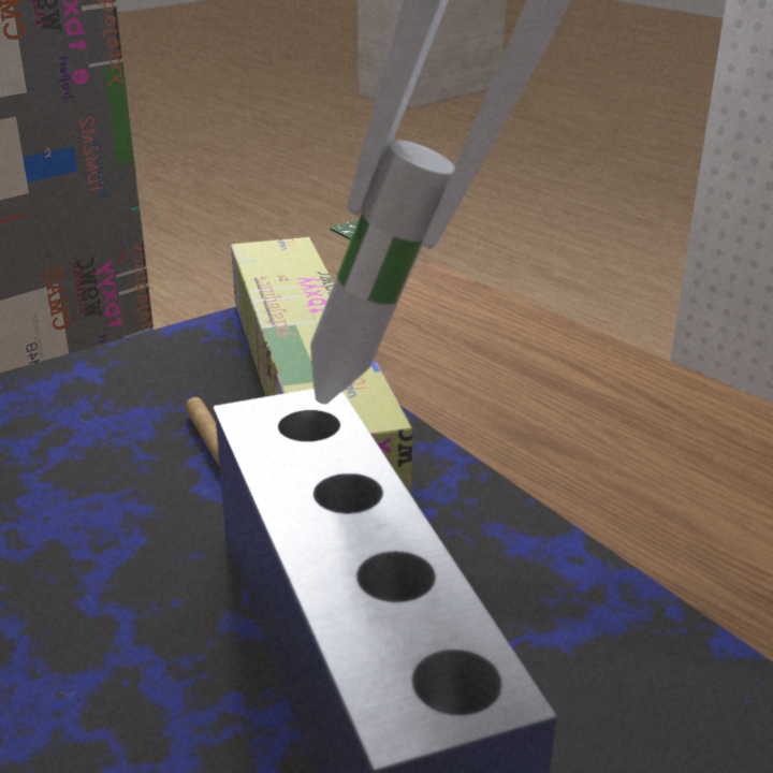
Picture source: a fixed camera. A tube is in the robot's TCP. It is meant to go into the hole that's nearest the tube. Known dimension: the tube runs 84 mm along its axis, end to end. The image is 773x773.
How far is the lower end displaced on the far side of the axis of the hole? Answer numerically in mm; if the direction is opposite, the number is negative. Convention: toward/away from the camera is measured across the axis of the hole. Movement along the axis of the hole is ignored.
-6.1
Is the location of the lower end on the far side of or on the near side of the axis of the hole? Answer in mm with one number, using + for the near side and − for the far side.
6.1
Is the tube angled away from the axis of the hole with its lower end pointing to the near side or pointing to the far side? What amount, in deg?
Far side, 2°
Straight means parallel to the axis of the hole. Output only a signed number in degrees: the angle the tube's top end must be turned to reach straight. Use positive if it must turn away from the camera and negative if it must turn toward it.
2
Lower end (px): (321, 400)
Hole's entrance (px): (309, 425)
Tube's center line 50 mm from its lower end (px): (378, 262)
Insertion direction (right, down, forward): [-0.01, 0.87, 0.49]
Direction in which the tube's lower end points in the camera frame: [-0.36, 0.81, 0.47]
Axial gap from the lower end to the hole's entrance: 12.7 mm
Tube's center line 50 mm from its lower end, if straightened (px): (317, 251)
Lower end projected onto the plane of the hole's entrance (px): (322, 435)
